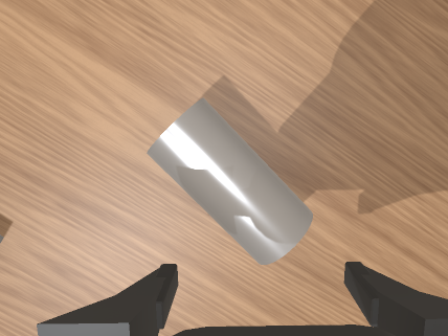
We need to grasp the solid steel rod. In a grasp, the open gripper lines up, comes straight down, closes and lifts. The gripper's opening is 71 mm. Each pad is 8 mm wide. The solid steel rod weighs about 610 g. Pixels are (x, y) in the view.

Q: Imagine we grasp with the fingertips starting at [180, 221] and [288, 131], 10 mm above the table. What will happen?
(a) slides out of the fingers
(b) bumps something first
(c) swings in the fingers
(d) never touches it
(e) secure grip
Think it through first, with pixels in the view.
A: Way in: clear.
The fingers overlap it by 26 mm from their tips.
Width at the pads: 36 mm
Once gripped, the pads press on it head-on.
Weight: about 610 g
Center of mass: [231, 182], 0 mm horizontally from the middle of where it's gripped
The pads can hold that.
Answer: e
